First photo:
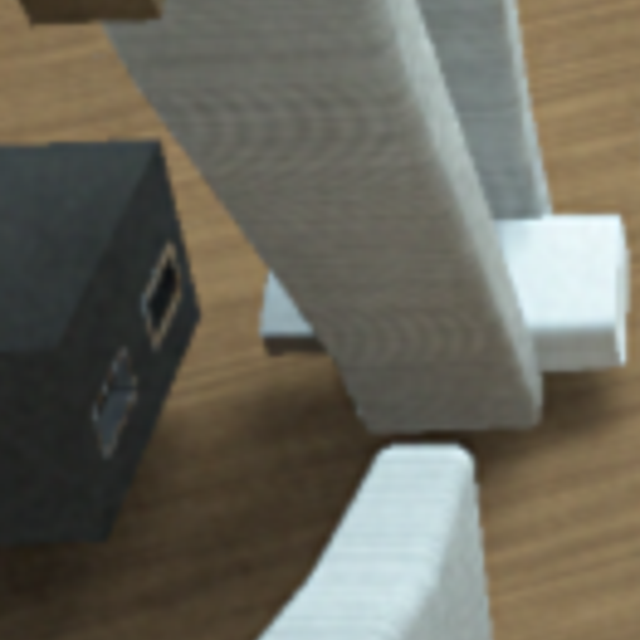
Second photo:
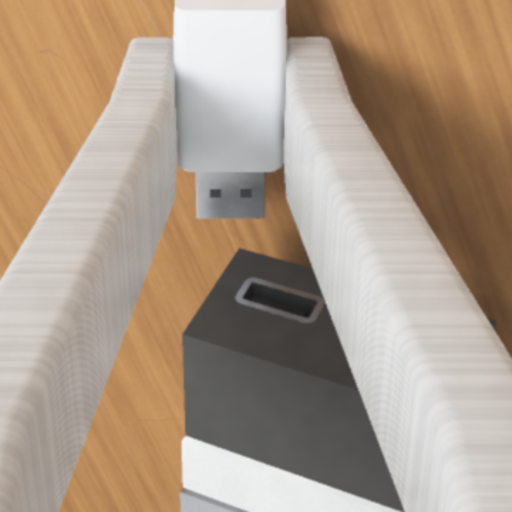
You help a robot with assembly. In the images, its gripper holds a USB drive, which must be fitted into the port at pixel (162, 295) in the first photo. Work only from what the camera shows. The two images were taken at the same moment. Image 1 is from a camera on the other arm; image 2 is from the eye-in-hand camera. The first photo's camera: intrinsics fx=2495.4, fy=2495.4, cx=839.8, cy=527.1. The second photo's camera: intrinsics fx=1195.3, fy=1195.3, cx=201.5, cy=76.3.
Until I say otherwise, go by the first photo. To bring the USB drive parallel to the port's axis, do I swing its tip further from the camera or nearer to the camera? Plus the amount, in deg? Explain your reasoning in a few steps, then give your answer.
If it were straight, the USB drive would be seen about 75° from end-on
It's seen about 75° from end-on
Its back end leans 75 - 75 = 0°
So: 0 degrees
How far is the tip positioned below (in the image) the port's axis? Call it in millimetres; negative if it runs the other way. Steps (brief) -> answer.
Tip at (268, 305), port at (162, 295)
Gap along the axis ≈ 7.9 mm
Pushed straight in, it lands at (204, 308)
Its miss has a component of 14.7 px toward the bottom of the picture
Scale that way ≈ 8.51 px/mm
Offset = 14.7 / 8.51 = 1.7 mm
So: 1.7
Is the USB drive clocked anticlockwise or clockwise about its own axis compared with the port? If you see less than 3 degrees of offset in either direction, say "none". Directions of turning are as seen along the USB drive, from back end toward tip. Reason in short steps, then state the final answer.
Across its tip, its midline runs from (263, 346) to (273, 266)
Matched to the port, that would run from (258, 331) to (278, 281)
So it's rolled about 24° anticlockwise
So: Anticlockwise
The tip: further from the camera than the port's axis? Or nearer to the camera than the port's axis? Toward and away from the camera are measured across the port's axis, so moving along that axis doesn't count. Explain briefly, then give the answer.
The first photo: tip at (268, 305), port at (162, 295)
The second photo: tip at (230, 211), port at (279, 300)
Let g be the gap along the axis, d the offset away from the first photo's camera, and s the offset downward in the first photo
s ≈ 1.7 mm
In the first photo it looks 12.3 mm out along the axis: 0.96 g + 0.29 d = 12.3
In the second photo it looks -9.1 mm across the axis (right is positive): -0.64 d + 0.77 s = -9.1
Solving: g = 7.9 mm, d = 16.3 mm
So: Further
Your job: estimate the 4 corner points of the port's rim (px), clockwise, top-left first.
(170, 251), (178, 286), (154, 340), (145, 304)
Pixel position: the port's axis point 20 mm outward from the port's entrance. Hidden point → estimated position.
(335, 288)
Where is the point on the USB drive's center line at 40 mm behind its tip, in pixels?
(596, 293)
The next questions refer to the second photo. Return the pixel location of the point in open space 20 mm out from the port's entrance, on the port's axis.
(282, 206)
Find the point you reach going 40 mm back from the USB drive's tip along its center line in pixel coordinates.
(230, 13)
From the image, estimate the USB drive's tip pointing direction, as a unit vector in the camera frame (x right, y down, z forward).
[0.02, 0.85, 0.53]
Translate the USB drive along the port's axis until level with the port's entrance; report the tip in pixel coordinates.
(230, 246)
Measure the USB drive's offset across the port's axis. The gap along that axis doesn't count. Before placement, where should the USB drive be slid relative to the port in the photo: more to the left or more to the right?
It should be slid more to the right.
